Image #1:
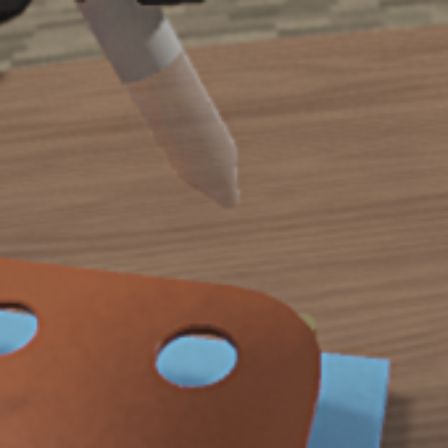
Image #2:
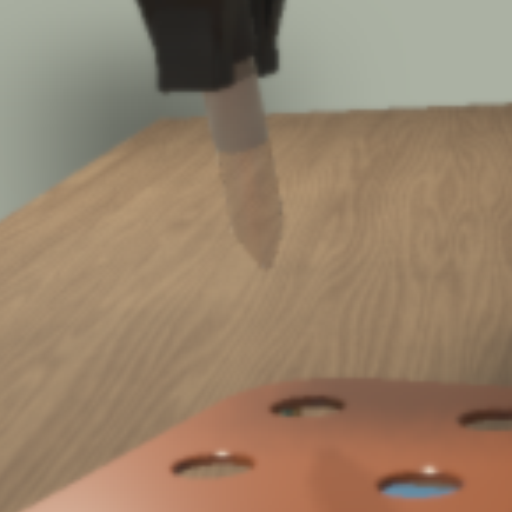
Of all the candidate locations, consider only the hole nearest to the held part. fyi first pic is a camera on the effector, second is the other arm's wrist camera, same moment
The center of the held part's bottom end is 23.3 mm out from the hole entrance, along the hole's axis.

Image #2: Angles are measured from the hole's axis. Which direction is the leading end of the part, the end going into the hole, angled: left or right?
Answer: right
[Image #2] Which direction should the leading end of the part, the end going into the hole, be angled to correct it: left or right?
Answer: left
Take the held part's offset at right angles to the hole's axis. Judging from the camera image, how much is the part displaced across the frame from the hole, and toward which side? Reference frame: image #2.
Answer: 5.7 mm toward the left
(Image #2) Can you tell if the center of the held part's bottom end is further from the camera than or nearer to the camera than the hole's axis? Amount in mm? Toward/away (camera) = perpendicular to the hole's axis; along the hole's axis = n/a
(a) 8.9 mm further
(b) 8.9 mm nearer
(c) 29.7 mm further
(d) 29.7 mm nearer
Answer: a
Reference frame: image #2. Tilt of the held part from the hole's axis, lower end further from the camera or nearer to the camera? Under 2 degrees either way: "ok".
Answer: Further
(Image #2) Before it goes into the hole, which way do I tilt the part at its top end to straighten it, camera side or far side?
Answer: Far side
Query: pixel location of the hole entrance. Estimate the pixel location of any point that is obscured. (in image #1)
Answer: [195, 354]
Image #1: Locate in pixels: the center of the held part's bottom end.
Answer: [231, 203]
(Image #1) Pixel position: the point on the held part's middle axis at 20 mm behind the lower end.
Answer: [168, 93]
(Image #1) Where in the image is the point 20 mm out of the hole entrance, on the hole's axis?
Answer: [180, 256]
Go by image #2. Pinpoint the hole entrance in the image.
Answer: [307, 406]
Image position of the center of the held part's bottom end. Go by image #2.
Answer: [266, 266]
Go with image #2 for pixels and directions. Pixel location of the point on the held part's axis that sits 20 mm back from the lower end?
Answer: [246, 166]
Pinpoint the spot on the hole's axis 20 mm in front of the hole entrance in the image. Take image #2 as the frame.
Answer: [301, 292]
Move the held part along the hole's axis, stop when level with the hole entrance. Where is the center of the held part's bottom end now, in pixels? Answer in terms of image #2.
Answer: [274, 395]
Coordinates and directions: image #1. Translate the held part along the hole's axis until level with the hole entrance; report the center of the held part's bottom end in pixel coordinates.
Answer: [242, 318]
